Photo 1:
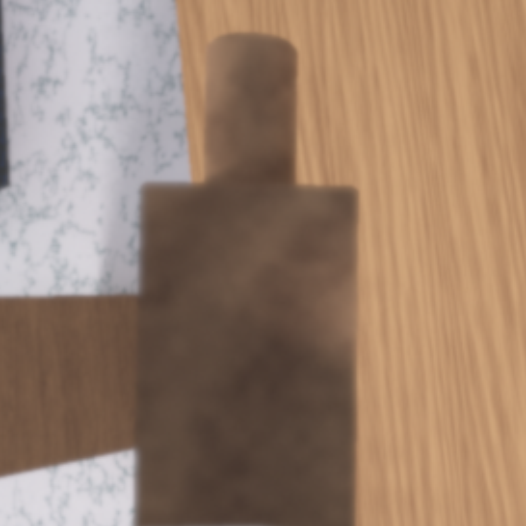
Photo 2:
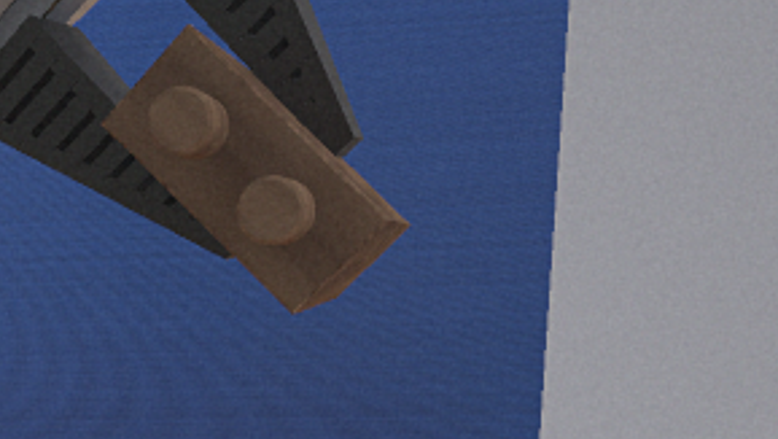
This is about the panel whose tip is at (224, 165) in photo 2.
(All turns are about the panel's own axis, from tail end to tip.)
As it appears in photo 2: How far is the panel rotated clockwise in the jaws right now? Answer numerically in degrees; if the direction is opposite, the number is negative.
-3
